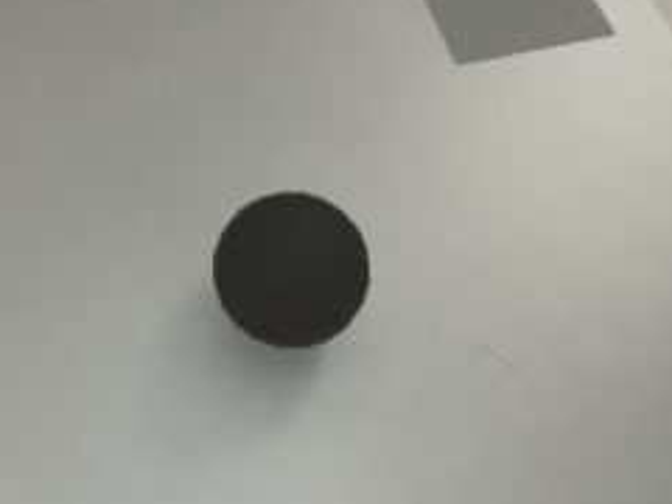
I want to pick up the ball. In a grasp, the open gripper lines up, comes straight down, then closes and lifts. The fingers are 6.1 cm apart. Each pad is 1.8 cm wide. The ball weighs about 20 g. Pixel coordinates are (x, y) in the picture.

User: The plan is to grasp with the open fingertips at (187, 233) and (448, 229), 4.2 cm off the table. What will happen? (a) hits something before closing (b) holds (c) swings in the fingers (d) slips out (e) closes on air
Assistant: e
